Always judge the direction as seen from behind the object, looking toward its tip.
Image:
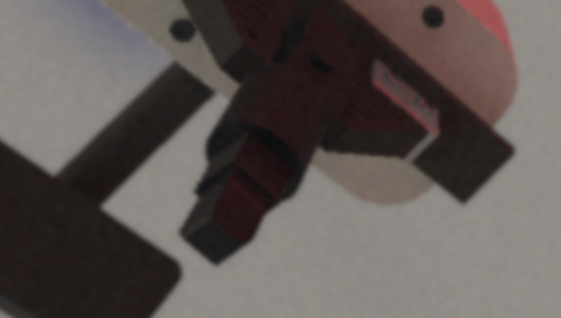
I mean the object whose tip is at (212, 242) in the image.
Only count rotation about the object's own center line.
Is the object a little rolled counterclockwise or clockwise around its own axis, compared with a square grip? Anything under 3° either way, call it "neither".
Counterclockwise
